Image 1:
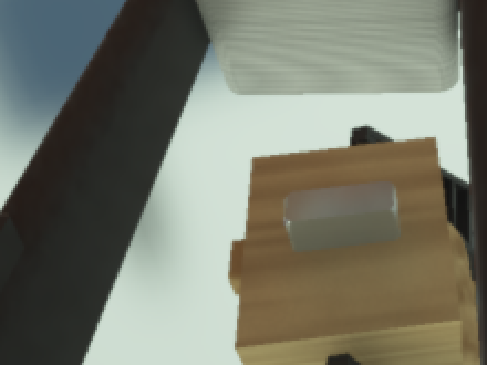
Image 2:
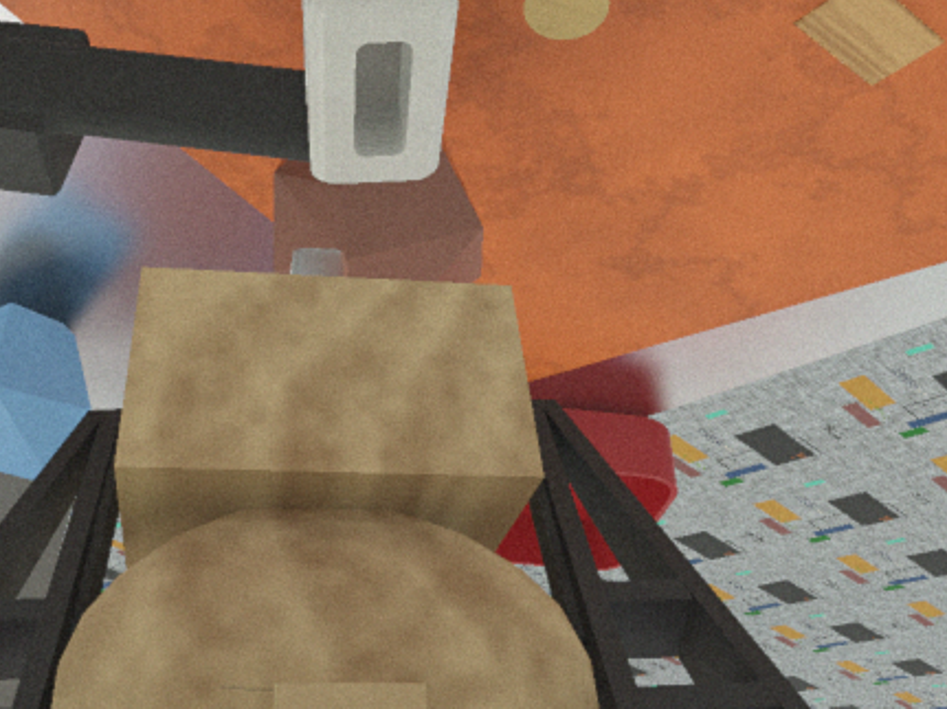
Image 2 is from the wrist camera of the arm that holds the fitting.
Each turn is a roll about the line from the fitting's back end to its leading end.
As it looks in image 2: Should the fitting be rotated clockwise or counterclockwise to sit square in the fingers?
Counterclockwise
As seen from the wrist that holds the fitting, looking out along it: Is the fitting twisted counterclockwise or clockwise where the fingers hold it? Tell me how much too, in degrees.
Clockwise, 6.7 degrees
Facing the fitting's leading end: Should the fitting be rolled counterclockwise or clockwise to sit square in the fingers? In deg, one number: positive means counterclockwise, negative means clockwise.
-6.7
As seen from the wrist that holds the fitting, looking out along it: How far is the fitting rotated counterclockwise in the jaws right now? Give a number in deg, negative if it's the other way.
-6.7
